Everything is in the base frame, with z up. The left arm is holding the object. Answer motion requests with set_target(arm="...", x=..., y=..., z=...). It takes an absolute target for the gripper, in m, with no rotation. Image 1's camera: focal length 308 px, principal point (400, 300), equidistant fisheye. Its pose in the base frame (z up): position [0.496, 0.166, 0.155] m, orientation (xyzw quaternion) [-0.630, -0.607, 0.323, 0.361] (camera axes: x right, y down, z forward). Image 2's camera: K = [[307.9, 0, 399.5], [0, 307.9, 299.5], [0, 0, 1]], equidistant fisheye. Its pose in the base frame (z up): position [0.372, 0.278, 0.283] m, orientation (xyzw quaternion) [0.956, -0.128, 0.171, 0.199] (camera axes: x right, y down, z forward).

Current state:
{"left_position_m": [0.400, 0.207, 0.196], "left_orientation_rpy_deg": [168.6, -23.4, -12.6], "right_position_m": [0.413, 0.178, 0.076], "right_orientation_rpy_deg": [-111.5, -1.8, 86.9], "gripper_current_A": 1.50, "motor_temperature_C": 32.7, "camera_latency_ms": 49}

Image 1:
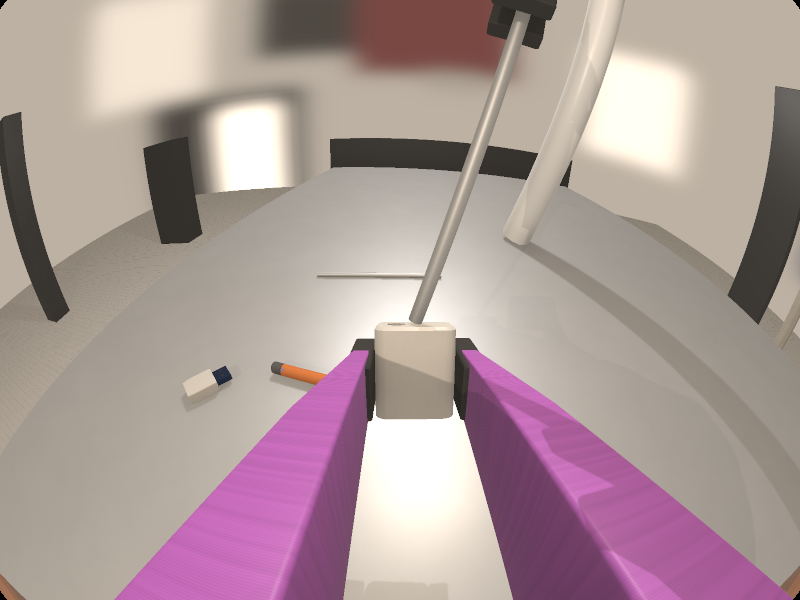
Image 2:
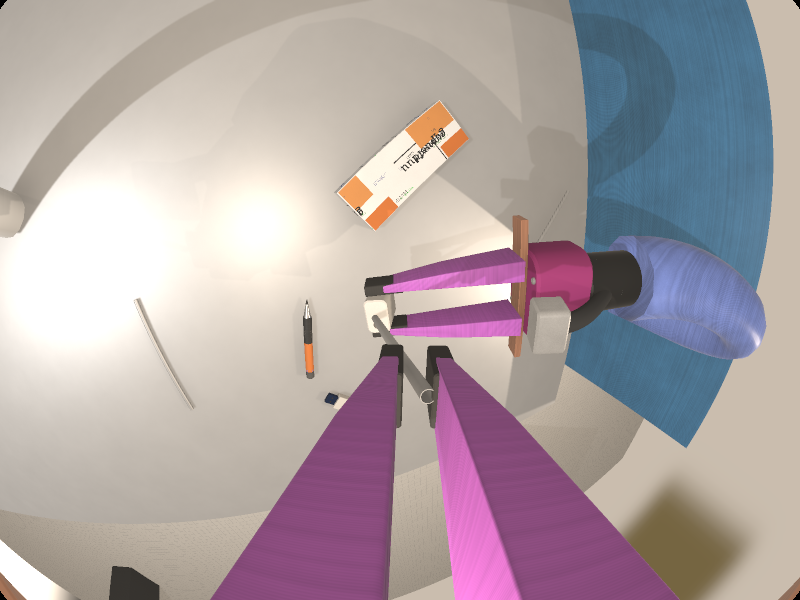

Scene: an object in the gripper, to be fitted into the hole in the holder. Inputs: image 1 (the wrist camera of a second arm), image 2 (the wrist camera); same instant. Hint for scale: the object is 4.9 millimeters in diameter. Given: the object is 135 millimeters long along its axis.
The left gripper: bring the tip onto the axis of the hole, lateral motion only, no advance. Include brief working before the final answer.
Now at [0.400, 0.207, 0.196]
Move by [0.000, -0.007, 0.000]
x: 0.400 + 0.000 = 0.400
y: 0.207 - 0.007 = 0.200
z: 0.196 + 0.000 = 0.196
Answer: set_target(arm="left", x=0.400, y=0.200, z=0.196)

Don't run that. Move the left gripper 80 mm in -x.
set_target(arm="left", x=0.320, y=0.207, z=0.196)
